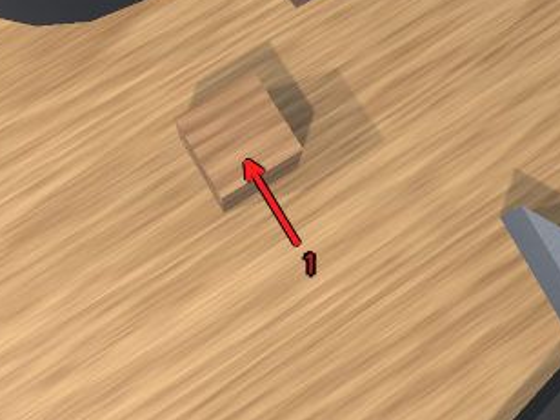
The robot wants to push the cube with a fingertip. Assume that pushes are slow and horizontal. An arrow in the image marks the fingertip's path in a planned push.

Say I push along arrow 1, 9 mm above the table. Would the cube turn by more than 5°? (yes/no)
no
